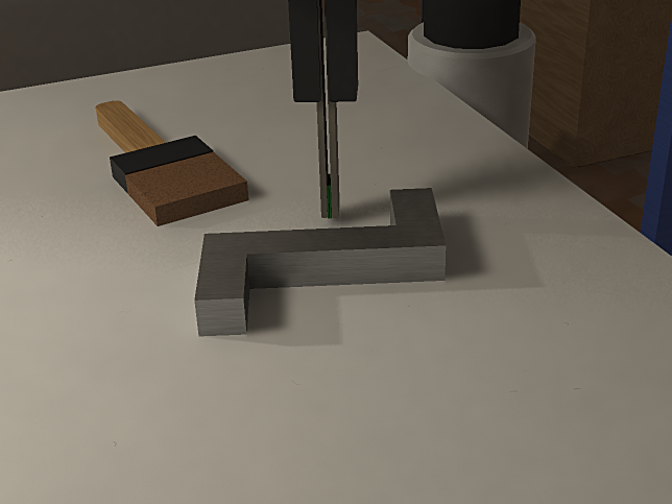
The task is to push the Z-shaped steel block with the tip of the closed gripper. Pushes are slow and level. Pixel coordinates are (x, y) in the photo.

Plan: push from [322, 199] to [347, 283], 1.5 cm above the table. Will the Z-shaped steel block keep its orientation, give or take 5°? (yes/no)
no
